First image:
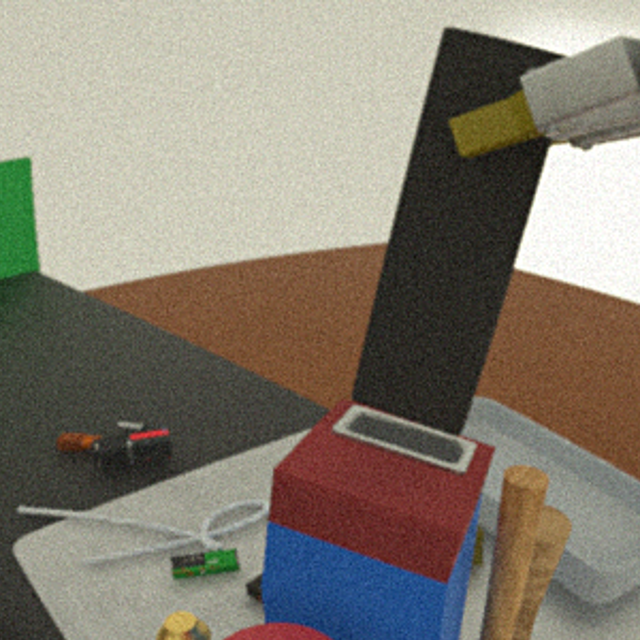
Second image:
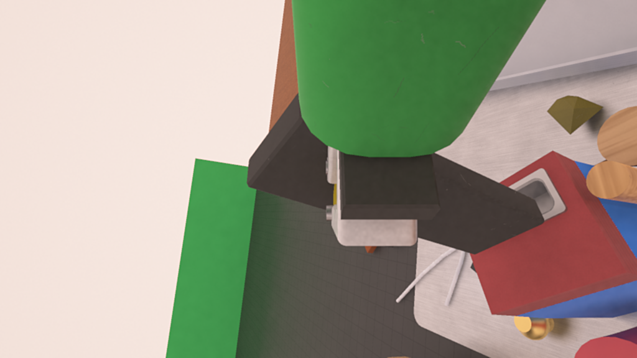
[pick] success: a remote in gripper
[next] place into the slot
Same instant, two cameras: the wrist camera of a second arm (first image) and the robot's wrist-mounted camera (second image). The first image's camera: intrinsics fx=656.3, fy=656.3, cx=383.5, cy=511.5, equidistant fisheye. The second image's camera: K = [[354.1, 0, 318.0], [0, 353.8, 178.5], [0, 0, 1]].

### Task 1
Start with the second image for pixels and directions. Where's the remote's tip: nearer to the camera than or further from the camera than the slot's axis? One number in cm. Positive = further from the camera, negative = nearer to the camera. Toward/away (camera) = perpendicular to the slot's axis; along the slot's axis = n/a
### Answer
-1.0
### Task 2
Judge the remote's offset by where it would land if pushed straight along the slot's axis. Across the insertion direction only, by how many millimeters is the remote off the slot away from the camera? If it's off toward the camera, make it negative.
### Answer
-10 mm
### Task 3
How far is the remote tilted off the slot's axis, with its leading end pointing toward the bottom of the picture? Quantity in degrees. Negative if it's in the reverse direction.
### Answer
3.9
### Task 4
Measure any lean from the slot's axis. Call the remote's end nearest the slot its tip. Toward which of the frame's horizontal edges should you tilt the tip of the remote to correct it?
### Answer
Toward the top edge
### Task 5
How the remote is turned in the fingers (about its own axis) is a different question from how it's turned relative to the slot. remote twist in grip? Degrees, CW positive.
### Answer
-9.2°
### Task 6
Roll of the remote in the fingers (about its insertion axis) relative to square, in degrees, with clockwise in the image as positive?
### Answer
-9.2°
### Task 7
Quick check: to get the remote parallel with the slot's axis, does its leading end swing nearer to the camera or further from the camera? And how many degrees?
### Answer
Further, 1.2°
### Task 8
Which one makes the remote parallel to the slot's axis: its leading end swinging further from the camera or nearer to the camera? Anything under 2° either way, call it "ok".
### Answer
ok
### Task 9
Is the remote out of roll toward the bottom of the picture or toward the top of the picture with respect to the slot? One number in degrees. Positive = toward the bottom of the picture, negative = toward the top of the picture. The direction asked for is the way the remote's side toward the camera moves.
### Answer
-0.1
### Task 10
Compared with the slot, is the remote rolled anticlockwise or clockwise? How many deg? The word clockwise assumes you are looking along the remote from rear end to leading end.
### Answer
Anticlockwise, 0.1°
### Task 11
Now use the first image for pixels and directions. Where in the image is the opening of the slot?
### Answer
(406, 436)
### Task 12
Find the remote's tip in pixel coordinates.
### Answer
(407, 413)
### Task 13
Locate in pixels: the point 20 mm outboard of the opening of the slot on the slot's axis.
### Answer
(416, 390)
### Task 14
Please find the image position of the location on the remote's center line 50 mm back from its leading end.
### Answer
(444, 282)
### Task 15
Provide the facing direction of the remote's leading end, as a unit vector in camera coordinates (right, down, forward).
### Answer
[-0.23, 0.83, 0.51]
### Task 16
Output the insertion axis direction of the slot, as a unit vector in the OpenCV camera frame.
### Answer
[-0.18, 0.81, 0.56]
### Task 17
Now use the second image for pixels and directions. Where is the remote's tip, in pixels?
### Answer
(502, 228)
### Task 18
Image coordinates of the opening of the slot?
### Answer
(508, 211)
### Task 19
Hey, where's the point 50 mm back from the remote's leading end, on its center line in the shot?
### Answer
(437, 203)
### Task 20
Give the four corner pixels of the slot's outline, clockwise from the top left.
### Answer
(471, 215), (539, 177), (554, 206), (481, 242)
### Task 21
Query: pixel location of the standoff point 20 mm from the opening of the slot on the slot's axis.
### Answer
(486, 204)
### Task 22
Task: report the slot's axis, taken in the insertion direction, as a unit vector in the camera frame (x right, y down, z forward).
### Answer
[0.85, 0.22, 0.47]
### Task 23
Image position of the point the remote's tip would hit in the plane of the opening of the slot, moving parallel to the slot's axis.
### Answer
(521, 233)
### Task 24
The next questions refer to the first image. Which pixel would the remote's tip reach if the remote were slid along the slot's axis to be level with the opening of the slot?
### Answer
(399, 452)
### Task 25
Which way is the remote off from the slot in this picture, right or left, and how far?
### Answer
Left, 1 mm
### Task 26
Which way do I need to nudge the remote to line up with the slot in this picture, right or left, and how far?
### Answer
Right, 1 mm
